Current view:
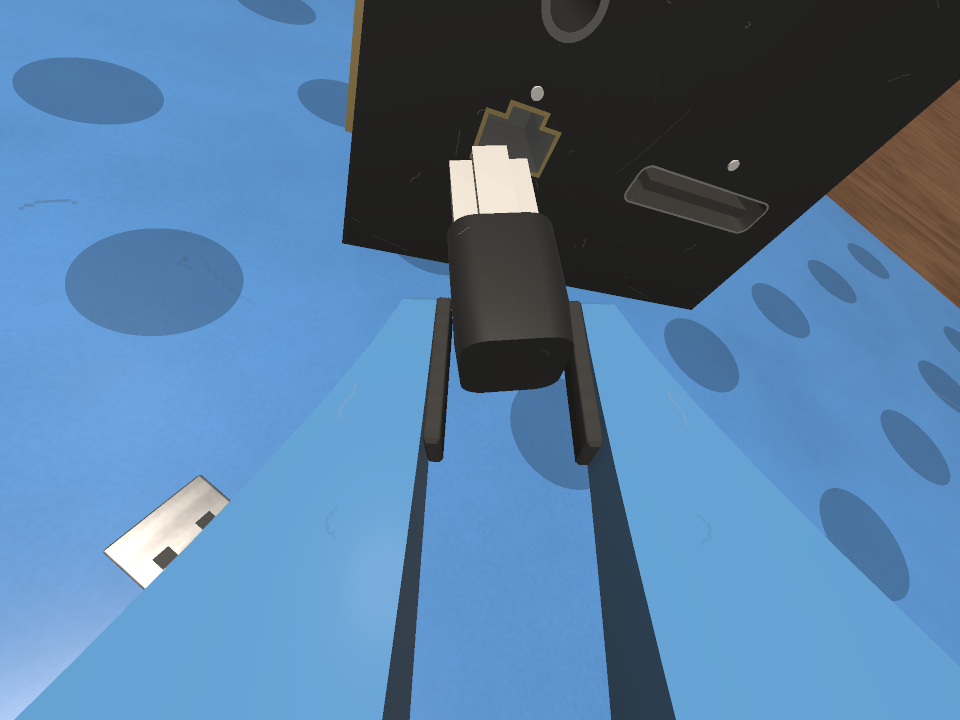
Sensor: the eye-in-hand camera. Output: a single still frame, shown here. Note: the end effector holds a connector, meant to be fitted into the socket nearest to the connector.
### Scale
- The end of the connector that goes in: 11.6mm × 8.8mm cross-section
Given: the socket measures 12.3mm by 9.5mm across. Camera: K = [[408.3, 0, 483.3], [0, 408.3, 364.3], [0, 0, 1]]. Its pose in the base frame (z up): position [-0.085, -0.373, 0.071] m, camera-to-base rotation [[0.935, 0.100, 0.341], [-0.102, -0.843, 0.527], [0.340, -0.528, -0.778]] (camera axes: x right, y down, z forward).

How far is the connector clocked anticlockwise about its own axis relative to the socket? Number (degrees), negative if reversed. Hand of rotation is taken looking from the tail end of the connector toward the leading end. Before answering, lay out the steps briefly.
Across its leading end, its midline runs from (449,178) to (524,176)
Matched to the socket, that would run from (451,168) to (520,186)
So it's rolled about 18° anticlockwise
Answer: 18
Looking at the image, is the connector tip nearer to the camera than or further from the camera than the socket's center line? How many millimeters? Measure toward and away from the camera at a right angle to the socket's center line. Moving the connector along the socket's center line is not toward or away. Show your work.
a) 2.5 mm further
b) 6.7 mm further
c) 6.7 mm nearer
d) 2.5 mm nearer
Leading end at (487,177), socket at (514,145)
Gap along the axis ≈ 10.3 mm
Pushed straight in, it lands at (480,140)
Its miss has a component of 14.0 px nearer to the camera
Scale that way ≈ 5.7 px/mm
Offset = 14.0 / 5.7 = 2.5 mm
Answer: d
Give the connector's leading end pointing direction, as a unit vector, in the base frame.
[-0.02, 1.00, 0.09]
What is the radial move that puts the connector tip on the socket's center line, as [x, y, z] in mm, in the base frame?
[5.9, 0.0, 1.0]
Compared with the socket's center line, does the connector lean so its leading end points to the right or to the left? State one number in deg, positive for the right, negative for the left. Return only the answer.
2
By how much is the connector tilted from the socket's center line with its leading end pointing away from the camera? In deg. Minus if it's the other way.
-5
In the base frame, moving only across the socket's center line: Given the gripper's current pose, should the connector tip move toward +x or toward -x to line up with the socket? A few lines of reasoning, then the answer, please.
Move to the right ≈ 5.4 mm, along [0.83, 0.00, 0.55]
Move further from the camera ≈ 2.5 mm, along [0.55, 0.00, -0.83]
x: 5.4 × 0.83 + 2.5 × 0.55 = 5.9 mm
Answer: +x
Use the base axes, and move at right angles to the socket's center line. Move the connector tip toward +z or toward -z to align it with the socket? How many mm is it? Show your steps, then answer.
Move to the right ≈ 5.4 mm, along [0.83, 0.00, 0.55]
Move further from the camera ≈ 2.5 mm, along [0.55, 0.00, -0.83]
z: 5.4 × 0.55 + 2.5 × -0.83 = 0.9 mm
Answer: 0.9 mm +z
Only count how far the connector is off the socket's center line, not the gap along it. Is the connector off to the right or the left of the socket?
It's off to the left.
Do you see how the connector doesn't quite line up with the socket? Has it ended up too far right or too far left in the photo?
It's ended up too far left.
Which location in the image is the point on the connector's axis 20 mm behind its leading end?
(501,279)
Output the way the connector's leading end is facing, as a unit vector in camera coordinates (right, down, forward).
[-0.09, -0.89, 0.45]
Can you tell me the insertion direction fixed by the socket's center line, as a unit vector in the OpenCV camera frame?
[-0.10, -0.84, 0.53]
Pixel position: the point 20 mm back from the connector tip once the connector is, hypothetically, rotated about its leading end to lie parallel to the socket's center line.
(503,270)
